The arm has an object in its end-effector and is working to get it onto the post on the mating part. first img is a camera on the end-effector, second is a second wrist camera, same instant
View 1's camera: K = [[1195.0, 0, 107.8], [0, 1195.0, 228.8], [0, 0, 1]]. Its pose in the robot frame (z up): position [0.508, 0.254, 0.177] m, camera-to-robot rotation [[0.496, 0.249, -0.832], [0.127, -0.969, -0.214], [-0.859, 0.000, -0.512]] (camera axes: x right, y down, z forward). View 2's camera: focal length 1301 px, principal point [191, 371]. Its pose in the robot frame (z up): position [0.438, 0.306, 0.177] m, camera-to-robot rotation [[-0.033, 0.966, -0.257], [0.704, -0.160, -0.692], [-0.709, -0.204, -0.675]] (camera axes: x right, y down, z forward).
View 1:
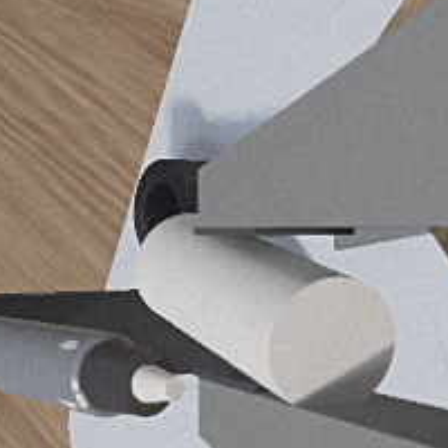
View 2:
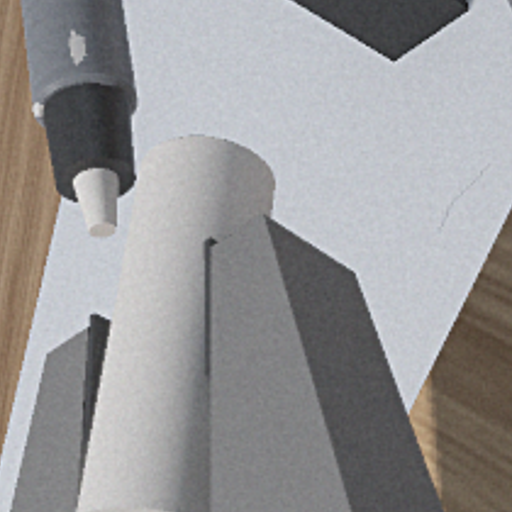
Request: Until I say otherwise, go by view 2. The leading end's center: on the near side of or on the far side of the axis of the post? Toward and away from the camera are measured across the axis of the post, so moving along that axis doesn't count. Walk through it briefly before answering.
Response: View 2: leading end at [207, 176], post at [102, 230]
View 1: leading end at [185, 266], post at [175, 388]
Let g be the gap along the axis, d the offset away from view 2's camera, and s the offset to the right in view 2
s ≈ 12.1 mm
In view 2 it looks -4.2 mm out along the axis: 0.85 g + 0.52 d - 0.03 s = -4.2
In view 1 it looks -15.8 mm across the axis (down is positive): 0.49 d - 0.87 s = -15.8
Solving: g = 2.1 mm, d = -10.8 mm
Final answer: Near side
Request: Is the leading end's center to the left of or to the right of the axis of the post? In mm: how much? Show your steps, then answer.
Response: Leading end at [207, 176], post at [102, 230]
Gap along the axis ≈ 2.0 mm
Pushed straight on, it lands at [205, 160]
Its miss has a component of 112.0 px right
Scale that way ≈ 9.26 px/mm
Offset = 112.0 / 9.26 = 12.1 mm
Final answer: Right, 12.1 mm
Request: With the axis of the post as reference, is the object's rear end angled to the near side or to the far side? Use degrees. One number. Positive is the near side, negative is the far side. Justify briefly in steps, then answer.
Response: If it were straight, the object would be seen about 57° from end-on
It's seen about 55° from end-on
Its rear end leans 57 - 55 = 2° to the near side, so its leading end points to the far side
Final answer: 2
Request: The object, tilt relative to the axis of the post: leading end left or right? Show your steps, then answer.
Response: Leading end at [207, 176]
30 mm back along its center line: [167, 439]
If it were straight, that would be at [255, 442]
The difference has a component of 86.7 px left
At about 10.68 px/mm, that's 86.7 / 10.68 = 8.1 mm
Its rear end leans asin(8.1 / 30) = 16° that way, so its leading end points right
Final answer: Right
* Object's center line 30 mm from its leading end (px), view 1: [289, 322]
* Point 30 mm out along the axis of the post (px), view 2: [136, 480]
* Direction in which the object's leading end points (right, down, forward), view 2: [0.13, -0.88, 0.45]
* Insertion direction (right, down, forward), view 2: [-0.14, -0.90, 0.42]
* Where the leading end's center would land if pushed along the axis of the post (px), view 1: [177, 266]
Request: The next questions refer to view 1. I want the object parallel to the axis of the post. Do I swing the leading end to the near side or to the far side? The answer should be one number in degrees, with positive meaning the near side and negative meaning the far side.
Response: 11
